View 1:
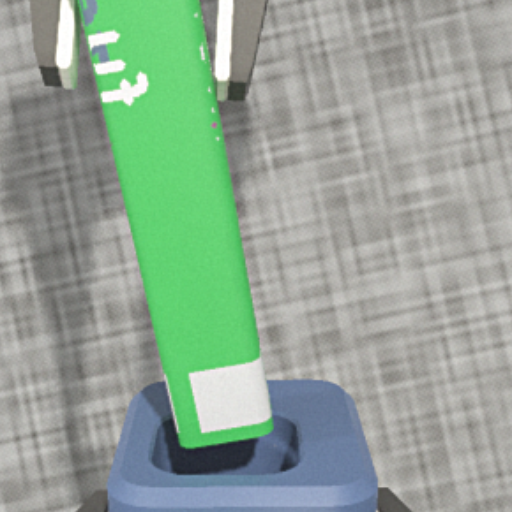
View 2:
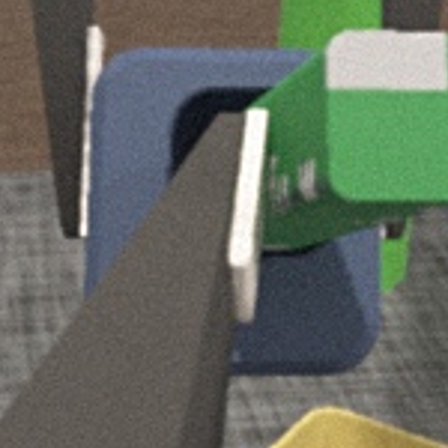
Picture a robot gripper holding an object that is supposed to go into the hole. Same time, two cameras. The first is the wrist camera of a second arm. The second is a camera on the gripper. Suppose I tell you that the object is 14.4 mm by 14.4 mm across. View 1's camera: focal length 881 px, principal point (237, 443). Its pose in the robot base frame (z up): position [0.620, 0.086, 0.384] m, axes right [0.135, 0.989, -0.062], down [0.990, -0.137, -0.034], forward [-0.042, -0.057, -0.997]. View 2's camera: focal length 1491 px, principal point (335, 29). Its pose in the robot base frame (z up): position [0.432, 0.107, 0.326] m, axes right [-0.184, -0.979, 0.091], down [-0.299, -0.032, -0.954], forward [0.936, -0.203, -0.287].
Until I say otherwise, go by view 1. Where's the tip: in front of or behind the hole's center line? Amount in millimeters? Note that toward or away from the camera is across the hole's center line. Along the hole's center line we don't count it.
3 mm behind
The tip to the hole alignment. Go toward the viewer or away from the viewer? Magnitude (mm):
3 mm toward
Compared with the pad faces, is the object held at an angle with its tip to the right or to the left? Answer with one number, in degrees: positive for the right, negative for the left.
14
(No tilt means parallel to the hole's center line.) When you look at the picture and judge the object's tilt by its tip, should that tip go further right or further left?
The tip should go further left.
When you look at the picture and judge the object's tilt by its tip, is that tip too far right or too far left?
The tip is too far right.
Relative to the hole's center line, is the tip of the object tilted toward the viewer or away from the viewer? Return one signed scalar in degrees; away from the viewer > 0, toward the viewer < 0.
0
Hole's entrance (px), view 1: (226, 439)
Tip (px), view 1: (226, 422)
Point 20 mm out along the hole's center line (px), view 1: (224, 314)
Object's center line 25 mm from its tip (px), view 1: (195, 267)
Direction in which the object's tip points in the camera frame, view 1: [0.17, 0.88, 0.44]
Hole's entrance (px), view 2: (253, 172)
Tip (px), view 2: (253, 194)
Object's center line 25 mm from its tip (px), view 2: (291, 175)
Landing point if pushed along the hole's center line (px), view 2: (253, 195)
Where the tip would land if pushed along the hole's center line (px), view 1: (226, 431)
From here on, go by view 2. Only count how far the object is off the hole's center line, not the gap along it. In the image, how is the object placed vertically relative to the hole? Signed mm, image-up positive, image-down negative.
-3 mm
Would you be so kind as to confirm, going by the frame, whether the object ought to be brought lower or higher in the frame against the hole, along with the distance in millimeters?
Higher, 3 mm
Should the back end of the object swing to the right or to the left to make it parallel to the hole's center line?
Left
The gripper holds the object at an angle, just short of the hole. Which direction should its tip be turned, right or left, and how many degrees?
Right, 10 degrees
